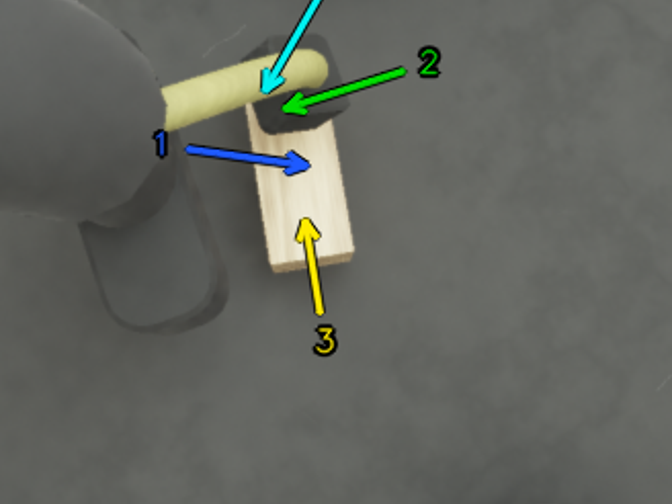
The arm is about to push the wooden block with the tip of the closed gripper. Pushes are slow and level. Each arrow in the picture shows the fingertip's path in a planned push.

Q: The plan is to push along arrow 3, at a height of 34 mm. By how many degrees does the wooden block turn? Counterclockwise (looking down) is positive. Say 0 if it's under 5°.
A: 0
